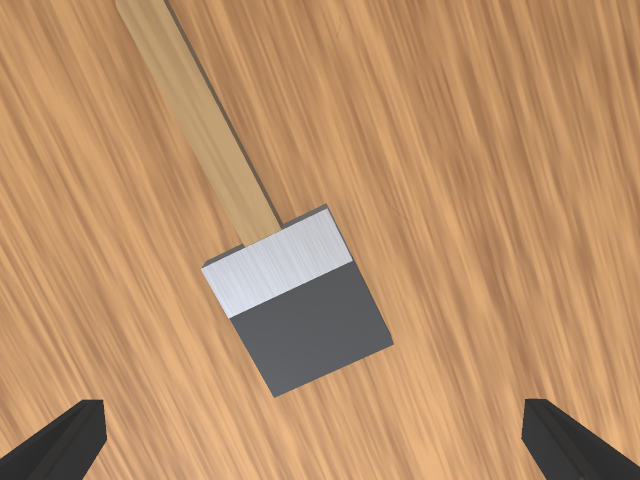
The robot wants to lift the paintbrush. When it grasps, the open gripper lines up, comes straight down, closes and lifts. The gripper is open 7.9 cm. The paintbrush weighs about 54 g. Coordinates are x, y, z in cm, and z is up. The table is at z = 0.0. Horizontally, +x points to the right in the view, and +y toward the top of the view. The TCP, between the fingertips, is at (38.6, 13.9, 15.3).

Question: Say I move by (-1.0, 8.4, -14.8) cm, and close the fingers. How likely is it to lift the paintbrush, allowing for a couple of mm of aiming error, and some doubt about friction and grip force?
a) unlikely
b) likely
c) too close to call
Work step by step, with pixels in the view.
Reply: Open fingertips: (193, 38) and (384, 39)
Their height above the table: 0.5 cm
Way in: a finger hits the paintbrush at (188, 47).
Answer: a

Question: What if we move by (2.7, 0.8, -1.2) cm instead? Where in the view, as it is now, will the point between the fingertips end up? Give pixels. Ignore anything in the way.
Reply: (443, 352)

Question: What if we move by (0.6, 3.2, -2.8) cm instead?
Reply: (343, 222)

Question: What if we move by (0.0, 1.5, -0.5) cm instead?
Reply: (314, 332)

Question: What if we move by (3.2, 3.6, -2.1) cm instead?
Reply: (467, 212)

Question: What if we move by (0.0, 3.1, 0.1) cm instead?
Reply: (314, 264)

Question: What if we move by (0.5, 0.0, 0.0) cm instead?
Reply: (343, 418)

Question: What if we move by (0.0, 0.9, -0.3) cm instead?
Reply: (314, 368)

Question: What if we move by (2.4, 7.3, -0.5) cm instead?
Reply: (457, 8)
